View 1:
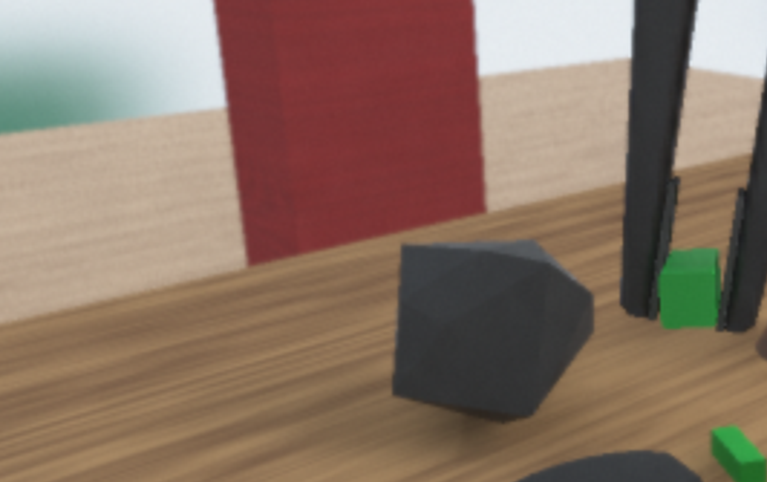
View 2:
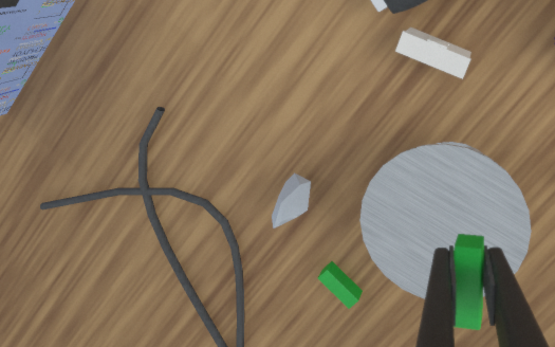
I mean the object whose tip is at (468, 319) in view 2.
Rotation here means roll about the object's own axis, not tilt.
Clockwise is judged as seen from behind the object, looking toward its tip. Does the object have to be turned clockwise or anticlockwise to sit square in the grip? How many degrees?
Anticlockwise, 11.5°
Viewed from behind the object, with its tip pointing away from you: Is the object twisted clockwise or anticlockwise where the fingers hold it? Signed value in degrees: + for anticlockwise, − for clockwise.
-11.5
